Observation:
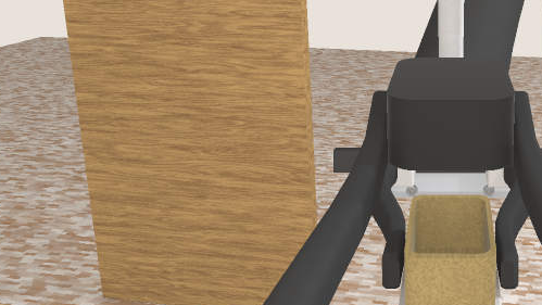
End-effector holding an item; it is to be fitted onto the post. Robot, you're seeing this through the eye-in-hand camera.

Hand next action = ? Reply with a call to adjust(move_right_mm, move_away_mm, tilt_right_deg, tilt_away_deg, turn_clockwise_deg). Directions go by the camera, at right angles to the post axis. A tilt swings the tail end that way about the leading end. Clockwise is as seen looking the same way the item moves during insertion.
adjust(0.0, 0.1, 0, 0, 0)
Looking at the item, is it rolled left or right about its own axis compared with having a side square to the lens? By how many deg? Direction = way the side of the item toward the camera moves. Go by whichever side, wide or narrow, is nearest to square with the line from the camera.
0 degrees
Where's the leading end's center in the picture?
(450, 138)
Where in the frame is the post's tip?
(450, 223)
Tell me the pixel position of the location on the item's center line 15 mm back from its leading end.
(450, 79)
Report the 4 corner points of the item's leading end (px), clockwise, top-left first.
(399, 113), (501, 113), (516, 171), (384, 171)
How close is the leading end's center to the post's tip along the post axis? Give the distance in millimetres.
22.8 mm
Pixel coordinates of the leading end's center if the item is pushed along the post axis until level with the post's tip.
(450, 223)
